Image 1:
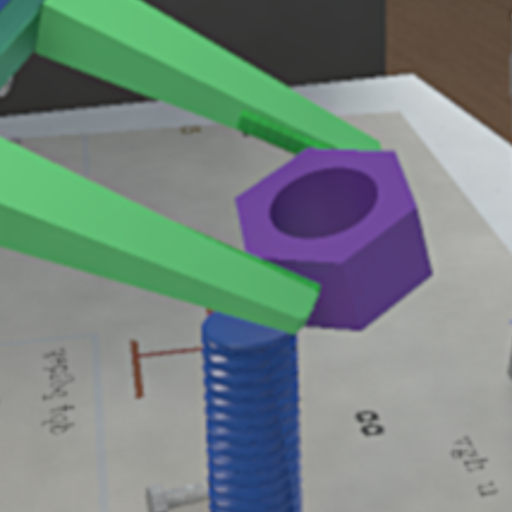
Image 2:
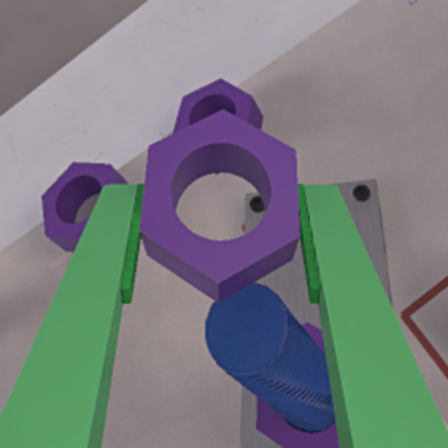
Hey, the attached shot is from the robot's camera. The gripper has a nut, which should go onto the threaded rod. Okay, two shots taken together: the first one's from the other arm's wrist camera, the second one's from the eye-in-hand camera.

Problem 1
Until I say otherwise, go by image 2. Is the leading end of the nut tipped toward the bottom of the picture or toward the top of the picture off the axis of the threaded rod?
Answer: Up
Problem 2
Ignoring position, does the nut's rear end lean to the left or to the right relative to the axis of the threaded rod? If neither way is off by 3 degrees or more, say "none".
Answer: Right
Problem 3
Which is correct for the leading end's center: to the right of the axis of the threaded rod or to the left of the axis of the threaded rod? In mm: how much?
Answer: Left, 0.9 mm
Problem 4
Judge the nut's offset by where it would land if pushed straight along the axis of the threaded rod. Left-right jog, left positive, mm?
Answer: -0.9 mm
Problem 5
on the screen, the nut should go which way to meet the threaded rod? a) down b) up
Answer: a
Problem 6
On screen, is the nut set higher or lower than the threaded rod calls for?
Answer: higher
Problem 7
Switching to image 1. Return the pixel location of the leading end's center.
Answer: [343, 270]
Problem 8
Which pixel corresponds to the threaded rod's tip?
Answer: [249, 322]
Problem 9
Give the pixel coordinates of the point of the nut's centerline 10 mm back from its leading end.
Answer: [331, 230]
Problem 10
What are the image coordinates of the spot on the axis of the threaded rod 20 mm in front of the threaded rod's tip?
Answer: [245, 229]
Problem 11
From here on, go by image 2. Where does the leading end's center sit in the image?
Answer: [220, 216]
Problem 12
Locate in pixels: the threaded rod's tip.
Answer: [244, 325]
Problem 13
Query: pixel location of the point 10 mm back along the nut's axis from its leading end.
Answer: [220, 201]
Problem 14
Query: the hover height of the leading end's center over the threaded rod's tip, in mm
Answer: 13.5 mm
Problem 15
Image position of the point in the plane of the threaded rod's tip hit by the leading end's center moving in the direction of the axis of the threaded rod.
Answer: [238, 239]
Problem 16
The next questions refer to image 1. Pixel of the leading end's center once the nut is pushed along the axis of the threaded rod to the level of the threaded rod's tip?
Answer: [343, 333]
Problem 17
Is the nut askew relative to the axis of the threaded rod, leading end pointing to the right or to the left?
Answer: Right
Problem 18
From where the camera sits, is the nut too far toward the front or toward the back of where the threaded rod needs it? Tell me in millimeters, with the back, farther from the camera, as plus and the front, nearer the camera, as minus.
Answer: -6.2 mm
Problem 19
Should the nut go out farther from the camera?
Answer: Yes
